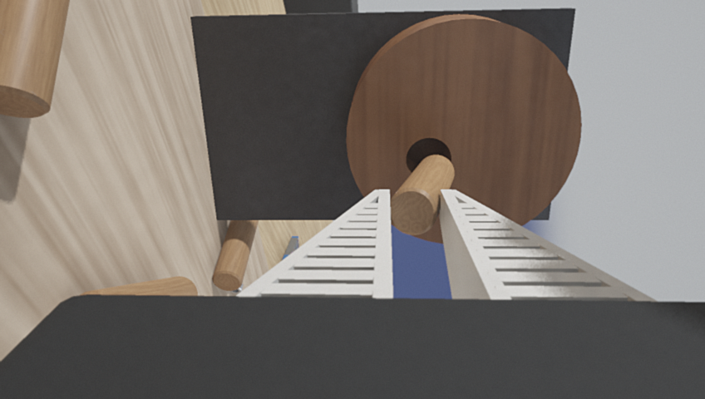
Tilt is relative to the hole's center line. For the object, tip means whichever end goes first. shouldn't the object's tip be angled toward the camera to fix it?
yes
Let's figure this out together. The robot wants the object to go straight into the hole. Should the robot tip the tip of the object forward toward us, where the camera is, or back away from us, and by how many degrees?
Forward toward us, 11 degrees.
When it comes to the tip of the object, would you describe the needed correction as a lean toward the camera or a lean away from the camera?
Toward
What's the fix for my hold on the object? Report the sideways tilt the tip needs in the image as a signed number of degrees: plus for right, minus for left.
-10°
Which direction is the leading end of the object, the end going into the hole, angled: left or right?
right
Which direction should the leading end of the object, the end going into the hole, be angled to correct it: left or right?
left
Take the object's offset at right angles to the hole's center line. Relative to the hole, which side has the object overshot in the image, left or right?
Right
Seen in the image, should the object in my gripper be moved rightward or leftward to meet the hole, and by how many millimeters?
Leftward, 1.3 mm
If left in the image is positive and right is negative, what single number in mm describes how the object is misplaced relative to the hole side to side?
-1.3 mm
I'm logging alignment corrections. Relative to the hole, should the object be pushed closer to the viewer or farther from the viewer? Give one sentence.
It should be pushed closer to the viewer.
